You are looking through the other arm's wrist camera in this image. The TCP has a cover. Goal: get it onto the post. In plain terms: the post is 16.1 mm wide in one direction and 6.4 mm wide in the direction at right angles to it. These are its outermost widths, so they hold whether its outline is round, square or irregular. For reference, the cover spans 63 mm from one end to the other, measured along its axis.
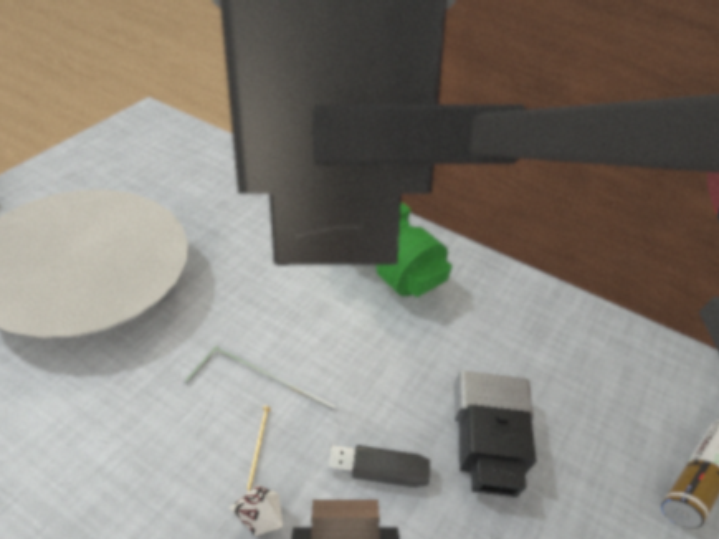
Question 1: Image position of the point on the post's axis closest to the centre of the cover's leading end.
[345, 264]

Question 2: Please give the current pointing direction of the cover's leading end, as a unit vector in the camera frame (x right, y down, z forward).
[0.00, 0.88, 0.47]

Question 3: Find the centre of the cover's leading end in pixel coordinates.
[335, 257]

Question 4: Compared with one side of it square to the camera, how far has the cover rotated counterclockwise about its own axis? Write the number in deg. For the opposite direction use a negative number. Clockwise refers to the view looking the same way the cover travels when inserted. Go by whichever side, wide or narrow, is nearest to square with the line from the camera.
0

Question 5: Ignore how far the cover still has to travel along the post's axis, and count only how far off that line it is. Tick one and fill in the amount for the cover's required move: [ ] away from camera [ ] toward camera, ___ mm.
Toward camera, 6 mm

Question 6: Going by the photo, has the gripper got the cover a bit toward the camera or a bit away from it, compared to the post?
A bit away from the camera, 6 mm.

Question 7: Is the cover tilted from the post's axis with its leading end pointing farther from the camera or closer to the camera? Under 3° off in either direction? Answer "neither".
neither

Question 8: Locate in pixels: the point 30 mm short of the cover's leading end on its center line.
[334, 75]

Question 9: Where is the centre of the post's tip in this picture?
[345, 508]

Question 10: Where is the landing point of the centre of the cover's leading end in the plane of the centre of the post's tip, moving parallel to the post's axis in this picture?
[337, 493]
